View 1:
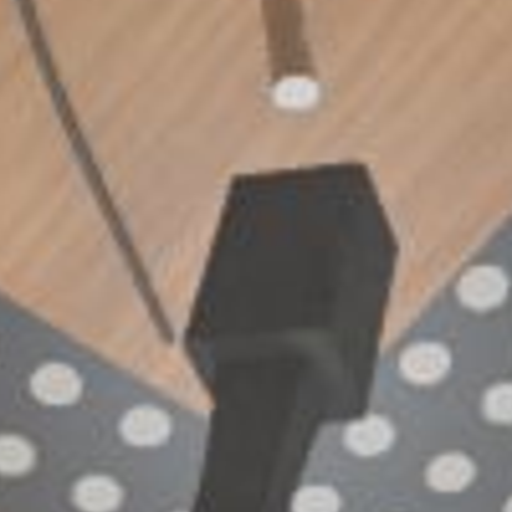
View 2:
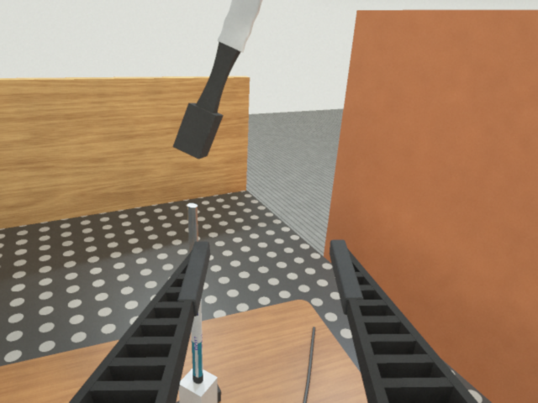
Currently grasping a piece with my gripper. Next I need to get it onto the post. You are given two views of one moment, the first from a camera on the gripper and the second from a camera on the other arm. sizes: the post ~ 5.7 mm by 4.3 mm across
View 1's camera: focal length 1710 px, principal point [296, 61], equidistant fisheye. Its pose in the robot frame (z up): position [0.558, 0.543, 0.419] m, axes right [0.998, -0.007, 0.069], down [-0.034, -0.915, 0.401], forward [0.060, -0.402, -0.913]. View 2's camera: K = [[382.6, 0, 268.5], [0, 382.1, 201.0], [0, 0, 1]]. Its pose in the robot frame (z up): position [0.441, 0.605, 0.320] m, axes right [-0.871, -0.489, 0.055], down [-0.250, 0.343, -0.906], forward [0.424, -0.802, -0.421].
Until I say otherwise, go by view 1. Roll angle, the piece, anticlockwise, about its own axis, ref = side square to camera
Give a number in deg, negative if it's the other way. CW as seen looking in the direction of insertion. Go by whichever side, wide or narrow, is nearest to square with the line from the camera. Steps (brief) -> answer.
Across its leading end, its midline runs from [250, 220] to [384, 205]
Square to the camera, that would run from [246, 195] to [385, 230]
So it's rolled about 28° anticlockwise
Answer: 28
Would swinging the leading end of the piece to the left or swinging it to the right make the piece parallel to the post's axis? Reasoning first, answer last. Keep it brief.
Leading end at [316, 213]
30 mm back along its center line: [262, 427]
If it were straight, that would be at [341, 366]
The difference has a component of 89.0 px to the left
At about 10.48 px/mm, that's 89.0 / 10.48 = 8.5 mm
Its rear end leans asin(8.5 / 30) = 16° that way, so its leading end points to the right
Answer: left
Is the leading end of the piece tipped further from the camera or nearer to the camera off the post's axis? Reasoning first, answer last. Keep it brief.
Leading end at [316, 213]
30 mm back along its center line: [262, 427]
If it were straight, that would be at [341, 366]
The difference has a component of 60.6 px further from the camera
At about 8.52 px/mm, that's 60.6 / 8.52 = 7.1 mm
Its rear end leans asin(7.1 / 30) = 14° that way, so its leading end points nearer to the camera
Answer: nearer
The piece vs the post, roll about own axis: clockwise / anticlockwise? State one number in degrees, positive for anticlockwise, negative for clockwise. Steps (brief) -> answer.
Across its leading end, its midline runs from [250, 220] to [384, 205]
Matched to the post, that would run from [246, 205] to [386, 220]
So it's rolled about 17° anticlockwise
Answer: 17
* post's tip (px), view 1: [296, 93]
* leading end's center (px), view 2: [190, 151]
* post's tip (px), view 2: [192, 205]
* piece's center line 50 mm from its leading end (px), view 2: [225, 60]
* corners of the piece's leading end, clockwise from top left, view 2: [171, 146], [182, 144], [207, 156], [198, 159]
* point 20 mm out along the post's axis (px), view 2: [191, 172]
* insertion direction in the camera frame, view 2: [-0.05, 0.91, 0.42]
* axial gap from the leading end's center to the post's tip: 31.7 mm
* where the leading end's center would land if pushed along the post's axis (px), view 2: [192, 205]
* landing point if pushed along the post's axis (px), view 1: [296, 91]
